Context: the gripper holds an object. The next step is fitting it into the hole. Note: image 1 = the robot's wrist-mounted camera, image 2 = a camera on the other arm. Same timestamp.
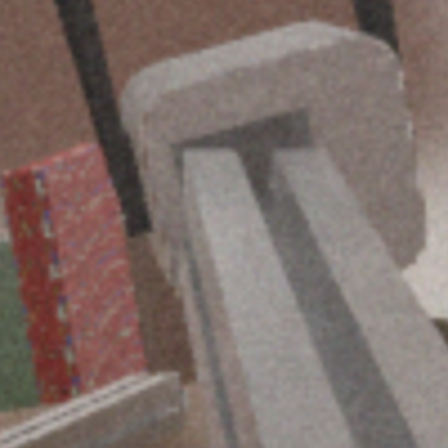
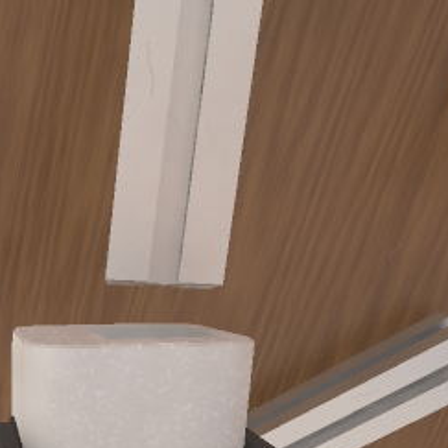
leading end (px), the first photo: [249, 217]
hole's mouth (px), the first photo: [252, 192]
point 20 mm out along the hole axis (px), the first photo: [275, 214]
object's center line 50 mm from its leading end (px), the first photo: [289, 322]
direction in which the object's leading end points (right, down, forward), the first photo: [0.07, -0.43, 0.90]
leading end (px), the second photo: [160, 284]
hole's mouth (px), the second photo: [148, 332]
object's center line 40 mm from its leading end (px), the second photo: [187, 57]
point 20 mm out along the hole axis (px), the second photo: [155, 223]
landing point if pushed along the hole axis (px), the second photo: [157, 330]
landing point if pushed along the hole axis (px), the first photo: [240, 207]
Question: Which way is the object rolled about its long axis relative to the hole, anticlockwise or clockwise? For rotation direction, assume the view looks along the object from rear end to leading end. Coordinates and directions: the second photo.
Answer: clockwise
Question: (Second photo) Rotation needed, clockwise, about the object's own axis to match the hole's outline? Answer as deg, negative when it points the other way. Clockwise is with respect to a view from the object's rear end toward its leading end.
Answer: -14.5
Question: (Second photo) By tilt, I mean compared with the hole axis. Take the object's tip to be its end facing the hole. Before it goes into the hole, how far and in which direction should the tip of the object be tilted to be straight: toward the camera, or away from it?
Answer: 4.8° away from the camera
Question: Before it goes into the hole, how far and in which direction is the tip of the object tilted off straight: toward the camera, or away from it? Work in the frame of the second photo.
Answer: 4.8° toward the camera
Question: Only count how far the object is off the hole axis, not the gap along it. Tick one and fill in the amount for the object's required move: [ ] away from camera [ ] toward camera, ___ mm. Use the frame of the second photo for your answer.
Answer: Toward camera, 2.3 mm
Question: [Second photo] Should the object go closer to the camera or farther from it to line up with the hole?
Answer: Closer
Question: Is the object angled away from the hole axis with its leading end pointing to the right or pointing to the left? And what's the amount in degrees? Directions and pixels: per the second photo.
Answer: left, 3.3 deg
